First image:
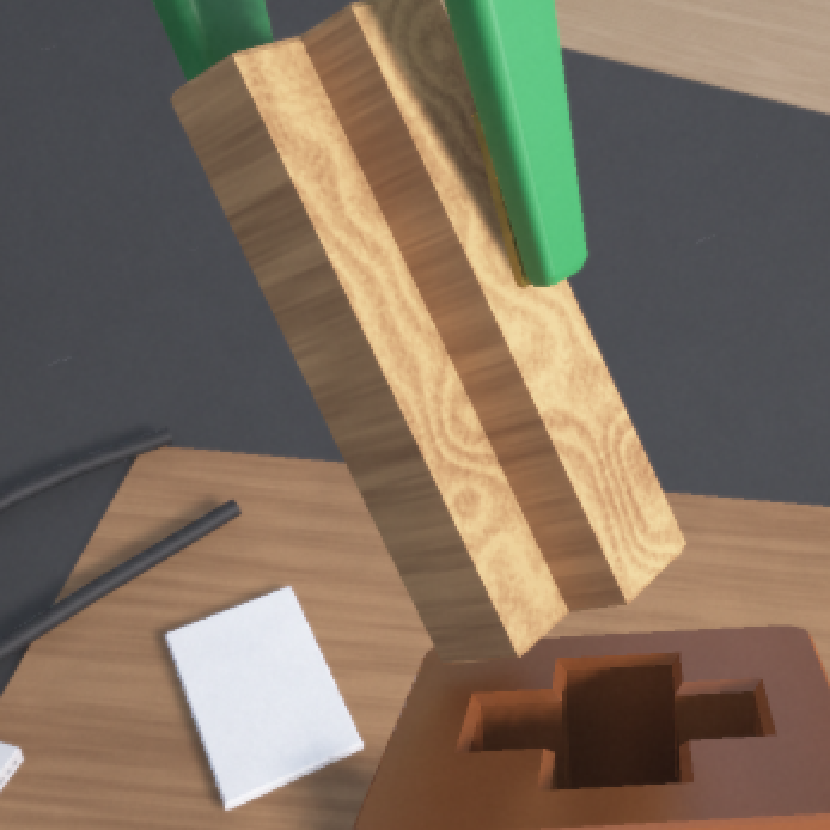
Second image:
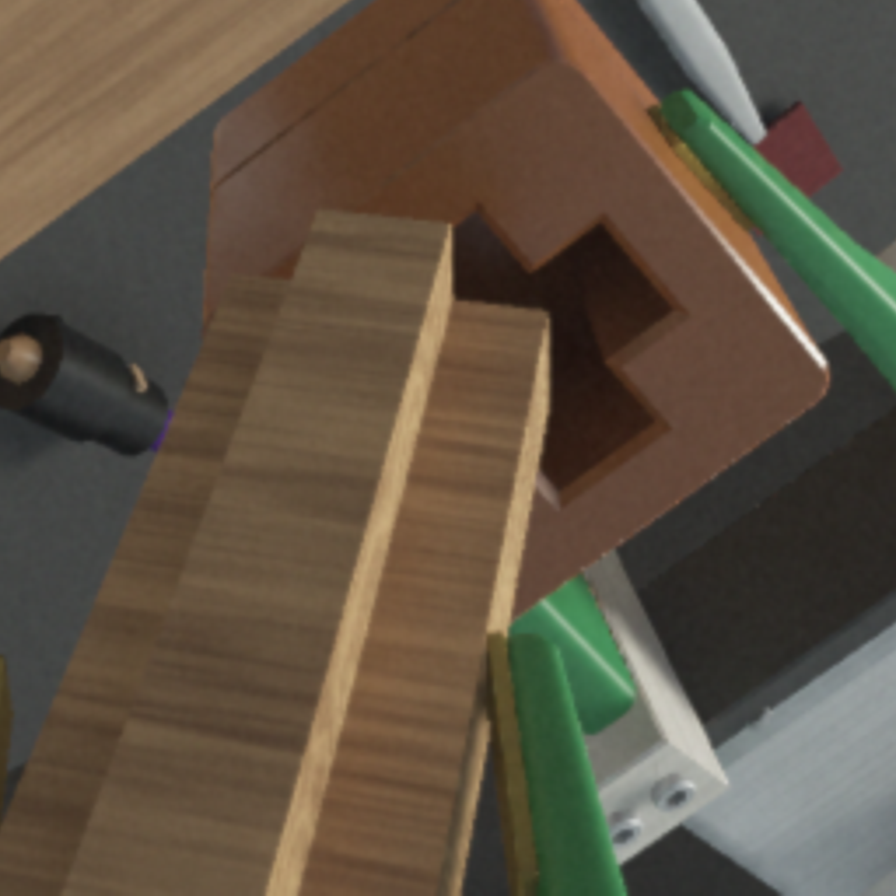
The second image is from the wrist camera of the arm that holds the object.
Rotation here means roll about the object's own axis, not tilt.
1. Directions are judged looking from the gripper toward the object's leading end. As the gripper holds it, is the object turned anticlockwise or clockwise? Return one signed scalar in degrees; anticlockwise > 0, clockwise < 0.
2

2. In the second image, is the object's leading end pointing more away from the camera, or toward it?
away
